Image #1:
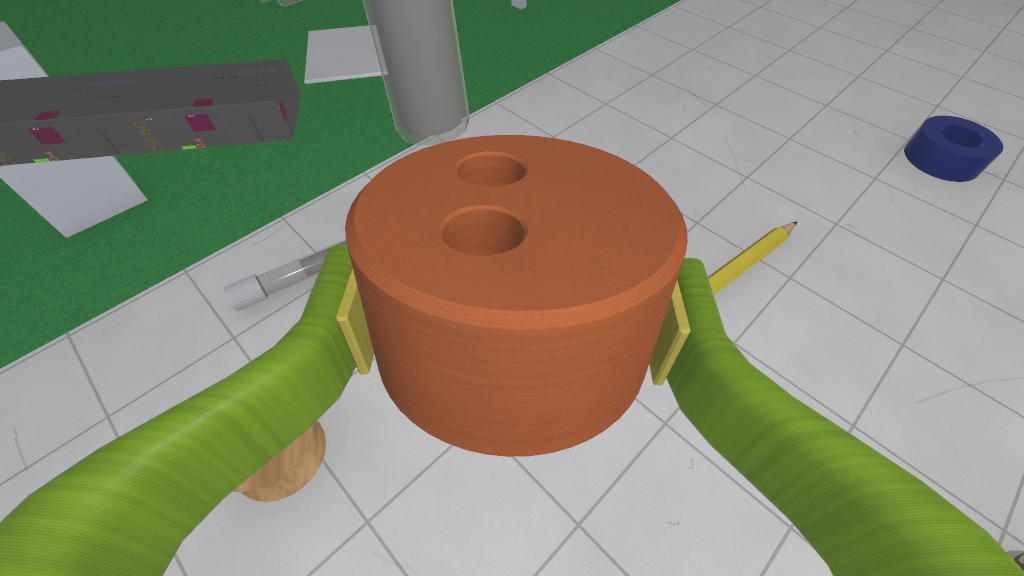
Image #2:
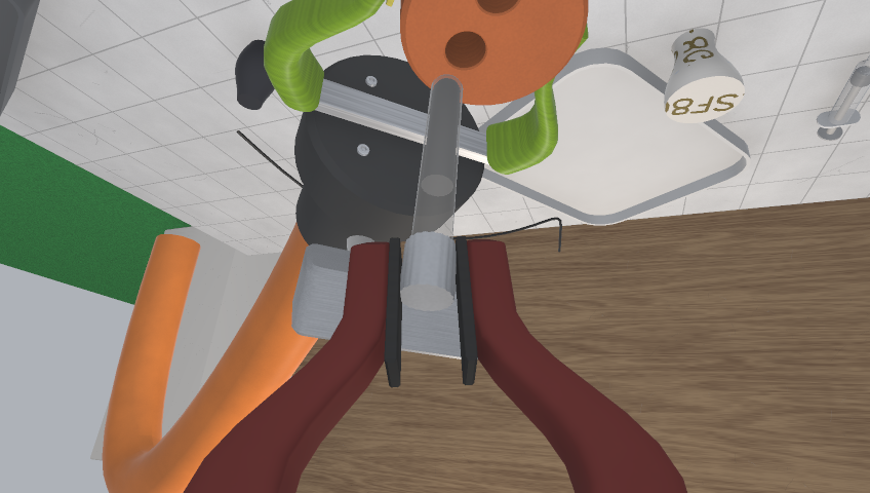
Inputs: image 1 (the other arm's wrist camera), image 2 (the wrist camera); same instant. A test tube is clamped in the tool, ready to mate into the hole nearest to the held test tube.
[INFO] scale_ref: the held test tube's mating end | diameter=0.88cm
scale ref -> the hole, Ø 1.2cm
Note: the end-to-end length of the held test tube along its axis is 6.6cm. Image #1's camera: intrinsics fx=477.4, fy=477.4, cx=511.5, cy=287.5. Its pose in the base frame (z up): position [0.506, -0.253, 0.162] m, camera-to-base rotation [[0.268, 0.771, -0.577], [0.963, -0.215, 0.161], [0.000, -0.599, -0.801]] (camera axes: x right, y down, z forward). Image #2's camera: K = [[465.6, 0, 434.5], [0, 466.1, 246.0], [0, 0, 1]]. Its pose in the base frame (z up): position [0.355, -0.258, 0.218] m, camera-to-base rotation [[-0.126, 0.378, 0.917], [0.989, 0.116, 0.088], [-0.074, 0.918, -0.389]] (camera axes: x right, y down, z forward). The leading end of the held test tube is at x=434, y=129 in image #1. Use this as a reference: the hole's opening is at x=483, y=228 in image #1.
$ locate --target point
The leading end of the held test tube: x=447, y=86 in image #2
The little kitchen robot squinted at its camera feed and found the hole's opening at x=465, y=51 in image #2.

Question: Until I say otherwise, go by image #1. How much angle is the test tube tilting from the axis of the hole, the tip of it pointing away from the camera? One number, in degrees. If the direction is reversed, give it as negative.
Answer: 0
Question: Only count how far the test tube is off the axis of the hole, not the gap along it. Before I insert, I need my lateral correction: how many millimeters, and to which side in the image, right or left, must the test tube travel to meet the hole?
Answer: 5.8 mm, right
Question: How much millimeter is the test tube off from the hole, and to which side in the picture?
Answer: 5.8 mm to the left
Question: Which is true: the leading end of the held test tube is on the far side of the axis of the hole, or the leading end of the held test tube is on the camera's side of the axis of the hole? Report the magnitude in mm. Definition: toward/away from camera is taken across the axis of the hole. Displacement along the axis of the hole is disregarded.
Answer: 2.0 mm to the camera's side
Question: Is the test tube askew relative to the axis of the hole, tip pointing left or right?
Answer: Right
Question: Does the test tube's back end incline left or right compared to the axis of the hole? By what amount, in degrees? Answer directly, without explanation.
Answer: 6 degrees left
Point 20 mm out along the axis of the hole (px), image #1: x=481, y=87
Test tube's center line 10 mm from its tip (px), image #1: x=416, y=39
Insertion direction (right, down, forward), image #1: [-0.02, 0.75, 0.66]
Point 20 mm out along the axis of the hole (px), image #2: x=470, y=96
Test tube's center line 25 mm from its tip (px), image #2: x=440, y=150
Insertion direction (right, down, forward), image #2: [-0.03, -0.84, 0.55]
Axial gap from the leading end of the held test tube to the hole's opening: 15.8 mm
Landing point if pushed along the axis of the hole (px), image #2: x=444, y=52
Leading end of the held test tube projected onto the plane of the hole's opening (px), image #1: x=443, y=238
